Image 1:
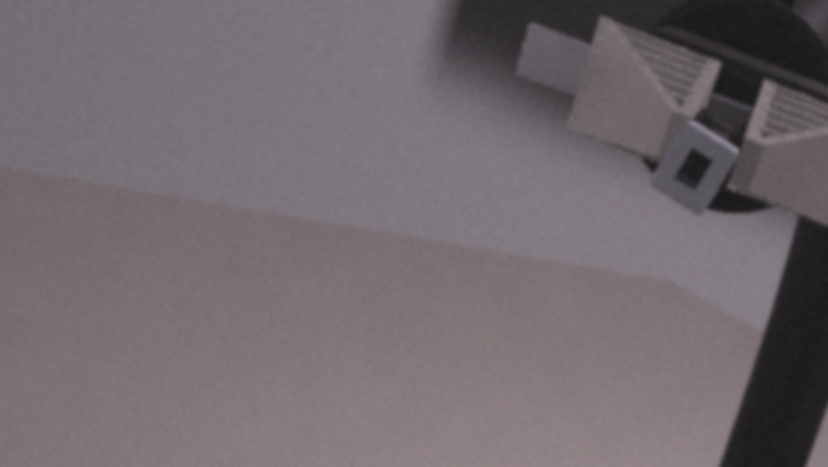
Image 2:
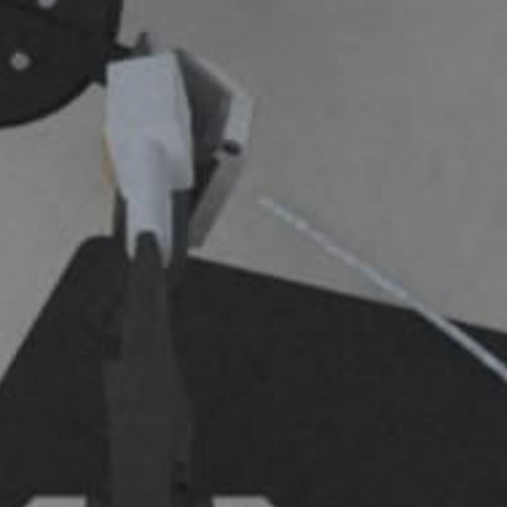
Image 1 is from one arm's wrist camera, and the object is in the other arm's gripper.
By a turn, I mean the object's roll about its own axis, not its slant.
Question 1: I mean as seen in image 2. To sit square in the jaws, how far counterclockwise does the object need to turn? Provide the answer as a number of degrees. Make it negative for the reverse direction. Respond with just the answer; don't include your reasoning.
-12
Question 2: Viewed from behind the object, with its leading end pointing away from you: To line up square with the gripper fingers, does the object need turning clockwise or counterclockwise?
Clockwise
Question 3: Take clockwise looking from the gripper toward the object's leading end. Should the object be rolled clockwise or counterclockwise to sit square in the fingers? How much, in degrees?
12° clockwise
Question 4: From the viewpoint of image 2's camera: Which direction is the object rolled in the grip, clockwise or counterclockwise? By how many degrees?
12° counterclockwise
